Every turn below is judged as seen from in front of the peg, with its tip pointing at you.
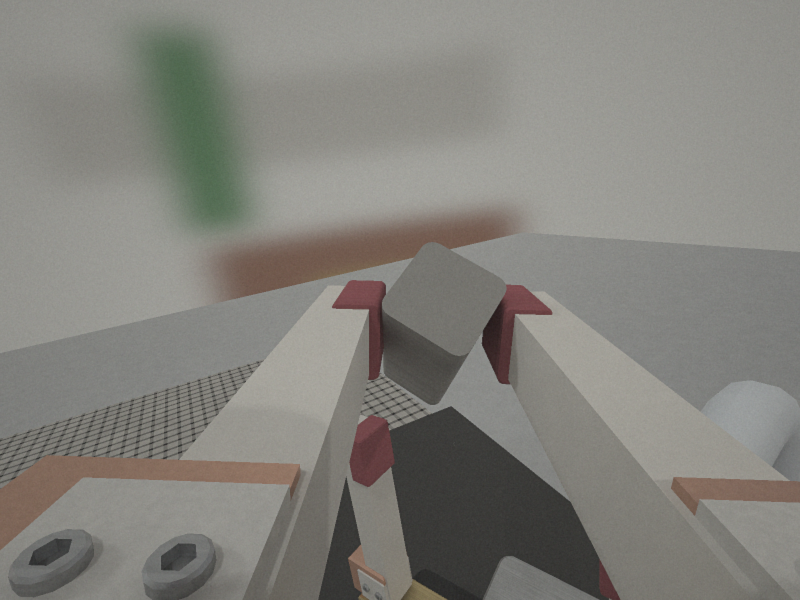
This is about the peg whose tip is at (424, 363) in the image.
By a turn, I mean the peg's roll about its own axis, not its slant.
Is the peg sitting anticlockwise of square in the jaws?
yes
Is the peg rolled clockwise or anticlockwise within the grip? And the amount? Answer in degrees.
anticlockwise, 31°
